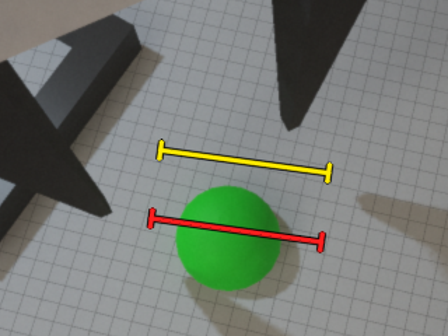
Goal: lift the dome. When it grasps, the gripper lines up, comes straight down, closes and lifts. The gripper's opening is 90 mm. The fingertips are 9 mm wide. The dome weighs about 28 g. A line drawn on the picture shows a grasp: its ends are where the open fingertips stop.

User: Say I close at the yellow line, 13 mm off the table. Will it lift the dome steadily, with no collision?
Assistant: No.
